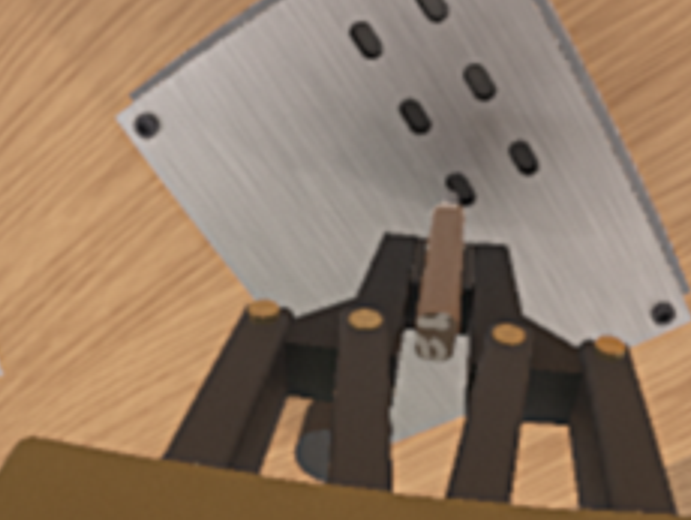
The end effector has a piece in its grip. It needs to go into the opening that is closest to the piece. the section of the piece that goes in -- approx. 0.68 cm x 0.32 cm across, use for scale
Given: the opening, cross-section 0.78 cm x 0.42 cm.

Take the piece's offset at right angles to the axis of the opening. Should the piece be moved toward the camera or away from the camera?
toward the camera

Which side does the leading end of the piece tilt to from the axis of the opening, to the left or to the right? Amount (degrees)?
0 degrees

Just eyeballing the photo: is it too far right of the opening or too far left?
It's too far left.

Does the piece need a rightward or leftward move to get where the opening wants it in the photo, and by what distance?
Rightward, 2 mm

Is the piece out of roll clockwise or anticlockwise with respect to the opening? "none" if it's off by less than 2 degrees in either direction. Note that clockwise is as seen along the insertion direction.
clockwise

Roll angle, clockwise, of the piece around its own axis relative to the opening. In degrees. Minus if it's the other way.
35
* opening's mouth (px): [460, 189]
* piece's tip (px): [449, 205]
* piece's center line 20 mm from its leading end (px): [444, 253]
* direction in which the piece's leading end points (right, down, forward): [0.08, -0.52, 0.85]
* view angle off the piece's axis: 26 degrees
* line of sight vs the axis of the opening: 25 degrees
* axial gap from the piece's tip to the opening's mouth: 0 mm
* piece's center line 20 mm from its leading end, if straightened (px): [444, 253]
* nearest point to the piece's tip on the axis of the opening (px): [460, 190]
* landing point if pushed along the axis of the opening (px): [449, 205]
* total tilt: 0 degrees
